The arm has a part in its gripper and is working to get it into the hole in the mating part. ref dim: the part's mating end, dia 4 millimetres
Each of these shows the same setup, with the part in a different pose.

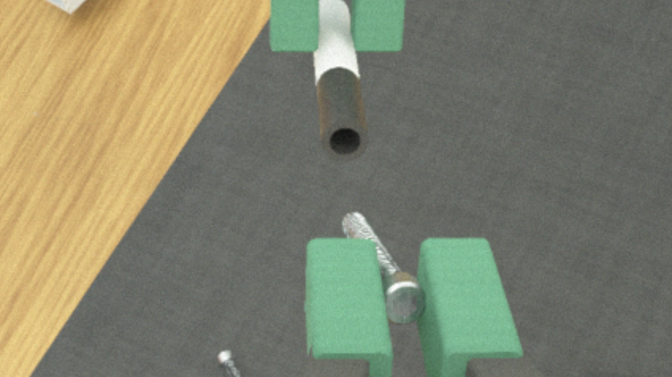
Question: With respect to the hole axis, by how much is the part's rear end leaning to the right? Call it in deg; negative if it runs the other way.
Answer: +10
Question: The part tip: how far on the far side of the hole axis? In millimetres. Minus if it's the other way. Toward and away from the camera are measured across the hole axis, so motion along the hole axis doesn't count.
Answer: +1.8
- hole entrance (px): x=344, y=141
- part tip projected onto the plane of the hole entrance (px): x=345, y=150

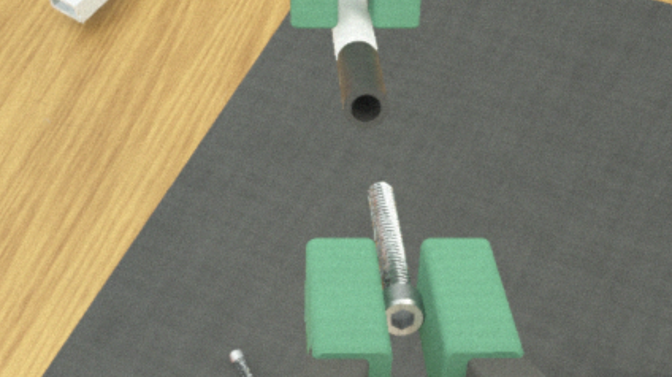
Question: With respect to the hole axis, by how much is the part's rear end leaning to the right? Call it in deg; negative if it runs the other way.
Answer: 0
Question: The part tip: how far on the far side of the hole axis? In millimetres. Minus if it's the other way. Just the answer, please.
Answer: 0.0
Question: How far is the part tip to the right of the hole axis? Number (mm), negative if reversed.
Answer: 0.0
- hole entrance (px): x=365, y=108
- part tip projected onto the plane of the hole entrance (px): x=365, y=108

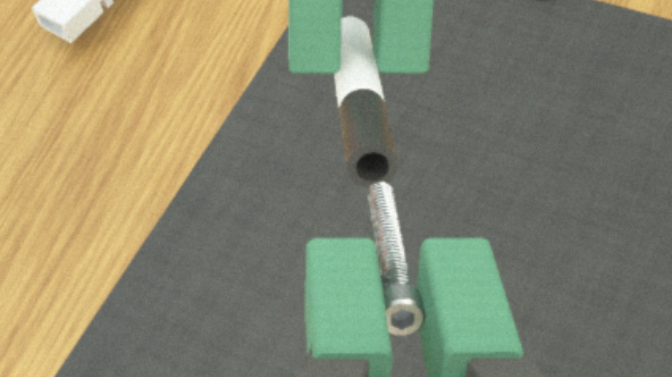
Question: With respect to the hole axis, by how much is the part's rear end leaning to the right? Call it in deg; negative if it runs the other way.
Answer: 0
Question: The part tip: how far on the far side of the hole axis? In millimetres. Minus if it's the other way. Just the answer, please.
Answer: -0.2
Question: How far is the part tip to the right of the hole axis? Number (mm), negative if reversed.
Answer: +0.5
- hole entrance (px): x=372, y=166
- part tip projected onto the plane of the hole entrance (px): x=375, y=165

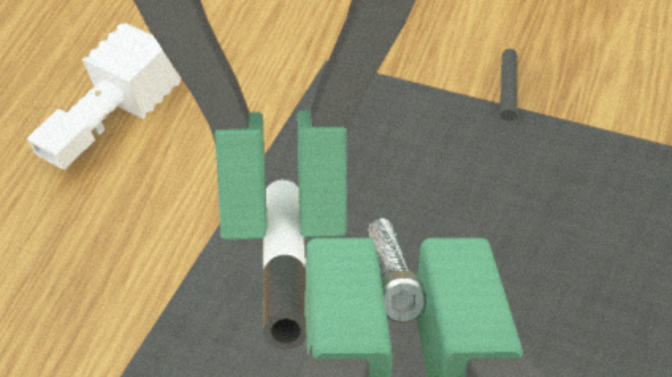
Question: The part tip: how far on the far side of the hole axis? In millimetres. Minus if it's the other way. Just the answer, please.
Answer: -25.8
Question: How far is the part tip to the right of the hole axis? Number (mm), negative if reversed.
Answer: +17.6
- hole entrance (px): x=286, y=331
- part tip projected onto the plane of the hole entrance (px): x=374, y=196
